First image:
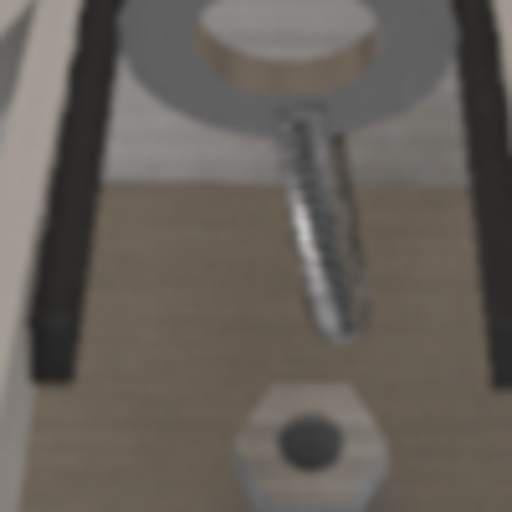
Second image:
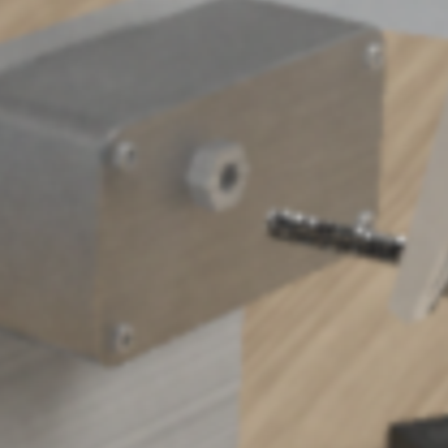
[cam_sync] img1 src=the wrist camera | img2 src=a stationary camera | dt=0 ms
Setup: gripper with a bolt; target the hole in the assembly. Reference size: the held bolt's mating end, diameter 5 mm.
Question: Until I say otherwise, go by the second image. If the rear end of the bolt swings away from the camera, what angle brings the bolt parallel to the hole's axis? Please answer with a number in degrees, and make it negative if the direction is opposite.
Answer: -6
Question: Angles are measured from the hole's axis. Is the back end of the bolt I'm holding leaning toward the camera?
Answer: No.
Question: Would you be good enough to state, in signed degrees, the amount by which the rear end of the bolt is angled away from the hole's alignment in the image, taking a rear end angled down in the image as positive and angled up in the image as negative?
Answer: -3°
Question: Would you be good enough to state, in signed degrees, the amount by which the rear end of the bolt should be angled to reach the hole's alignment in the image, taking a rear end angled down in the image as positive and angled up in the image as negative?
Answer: +3°
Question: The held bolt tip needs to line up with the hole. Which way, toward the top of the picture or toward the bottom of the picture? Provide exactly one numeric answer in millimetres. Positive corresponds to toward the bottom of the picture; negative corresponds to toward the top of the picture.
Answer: -5.2
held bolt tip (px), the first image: x=341, y=316
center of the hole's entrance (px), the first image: x=310, y=442
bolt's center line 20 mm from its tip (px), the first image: x=313, y=164
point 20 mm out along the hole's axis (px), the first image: x=315, y=301
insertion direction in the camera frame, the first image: [-0.02, 0.65, 0.76]
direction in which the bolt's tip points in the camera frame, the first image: [0.10, 0.63, 0.77]
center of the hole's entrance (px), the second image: x=228, y=178
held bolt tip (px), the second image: x=271, y=223
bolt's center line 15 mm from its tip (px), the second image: x=353, y=241
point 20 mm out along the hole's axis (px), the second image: x=328, y=206
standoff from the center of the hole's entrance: 10.4 mm
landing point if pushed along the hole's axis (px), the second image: x=220, y=208
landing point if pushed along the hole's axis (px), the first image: x=337, y=388
